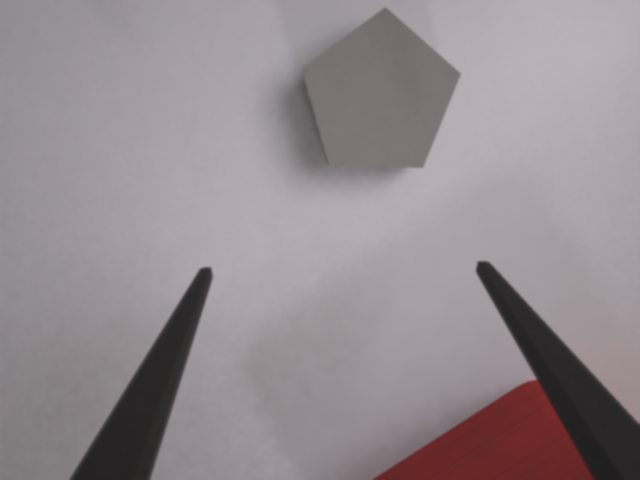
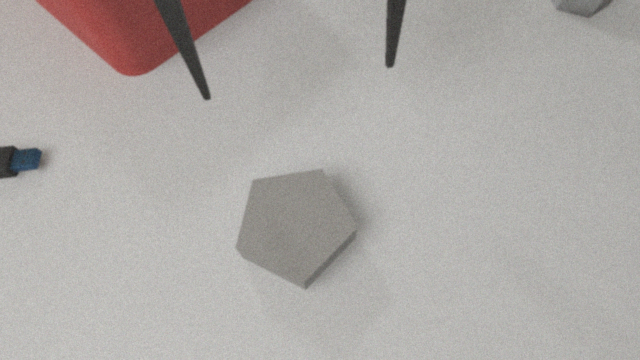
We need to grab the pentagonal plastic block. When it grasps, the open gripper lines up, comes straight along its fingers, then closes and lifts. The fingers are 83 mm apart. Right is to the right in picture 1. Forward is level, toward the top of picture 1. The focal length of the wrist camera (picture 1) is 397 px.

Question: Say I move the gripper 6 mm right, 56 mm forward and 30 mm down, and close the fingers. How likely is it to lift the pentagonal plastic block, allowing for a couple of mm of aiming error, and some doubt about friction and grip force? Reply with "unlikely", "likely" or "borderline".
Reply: unlikely
